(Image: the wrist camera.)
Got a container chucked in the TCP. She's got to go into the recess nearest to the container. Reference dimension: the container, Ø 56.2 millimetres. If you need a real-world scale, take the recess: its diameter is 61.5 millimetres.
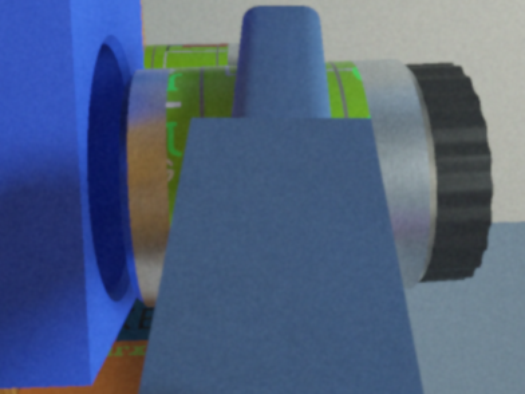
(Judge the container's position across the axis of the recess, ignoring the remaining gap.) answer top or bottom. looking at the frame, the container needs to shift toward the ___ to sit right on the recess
top

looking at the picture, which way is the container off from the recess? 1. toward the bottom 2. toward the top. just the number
1

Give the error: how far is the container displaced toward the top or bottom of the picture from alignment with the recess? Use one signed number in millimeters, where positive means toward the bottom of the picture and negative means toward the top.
+5.0 mm

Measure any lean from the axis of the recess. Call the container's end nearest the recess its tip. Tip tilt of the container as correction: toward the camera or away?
As correction, the tip should be tilted 2° away from the camera.

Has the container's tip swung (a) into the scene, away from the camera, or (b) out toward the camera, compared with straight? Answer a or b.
b

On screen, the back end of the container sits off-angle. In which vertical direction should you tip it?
Down

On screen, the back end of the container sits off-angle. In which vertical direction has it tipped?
Up

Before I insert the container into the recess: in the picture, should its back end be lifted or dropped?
Dropped

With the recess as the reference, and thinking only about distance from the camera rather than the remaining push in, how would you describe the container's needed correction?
Further from the camera
